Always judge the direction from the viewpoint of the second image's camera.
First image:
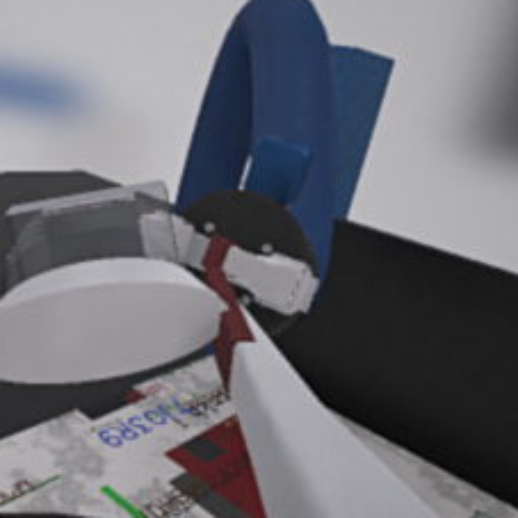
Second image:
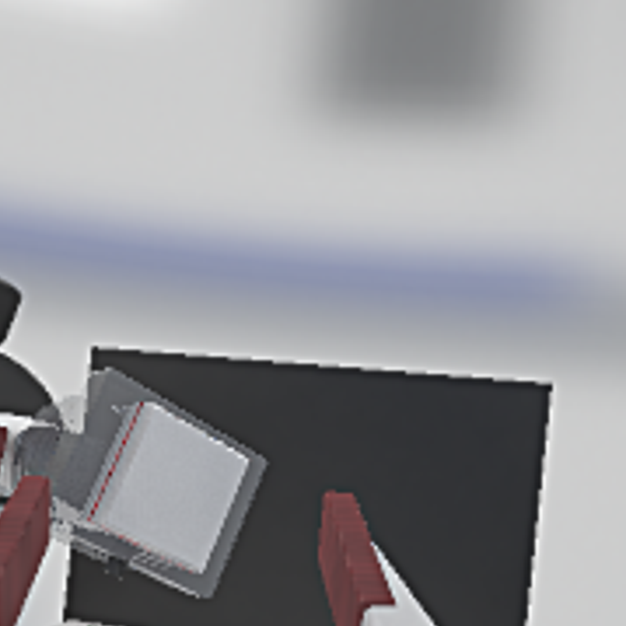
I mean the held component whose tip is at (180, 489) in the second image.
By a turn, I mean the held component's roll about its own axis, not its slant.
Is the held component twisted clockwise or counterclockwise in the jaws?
clockwise

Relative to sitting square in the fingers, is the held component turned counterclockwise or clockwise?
clockwise
